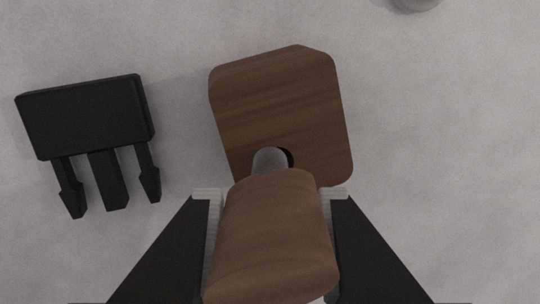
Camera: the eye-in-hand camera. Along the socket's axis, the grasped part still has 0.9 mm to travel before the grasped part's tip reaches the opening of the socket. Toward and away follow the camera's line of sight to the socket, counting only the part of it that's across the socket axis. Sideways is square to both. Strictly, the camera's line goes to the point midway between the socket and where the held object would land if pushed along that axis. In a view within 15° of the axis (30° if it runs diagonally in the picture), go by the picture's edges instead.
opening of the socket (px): (276, 163)
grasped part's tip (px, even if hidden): (270, 162)
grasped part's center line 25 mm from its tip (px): (270, 199)
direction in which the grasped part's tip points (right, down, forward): [0.00, -0.34, 0.94]
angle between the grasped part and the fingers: 34°
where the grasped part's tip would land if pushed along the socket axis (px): (269, 161)
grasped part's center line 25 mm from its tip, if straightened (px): (285, 198)
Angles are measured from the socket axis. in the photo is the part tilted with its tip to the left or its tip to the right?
right
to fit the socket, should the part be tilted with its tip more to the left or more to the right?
left
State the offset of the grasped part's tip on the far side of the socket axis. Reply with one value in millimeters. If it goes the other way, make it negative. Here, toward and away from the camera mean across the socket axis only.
-1.7
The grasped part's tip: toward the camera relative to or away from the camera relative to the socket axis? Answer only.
toward
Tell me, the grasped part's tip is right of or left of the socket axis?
left
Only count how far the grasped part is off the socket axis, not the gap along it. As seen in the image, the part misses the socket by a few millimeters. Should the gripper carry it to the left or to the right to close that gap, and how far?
To the right, 1.7 mm
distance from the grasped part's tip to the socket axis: 2.4 mm
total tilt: 9°
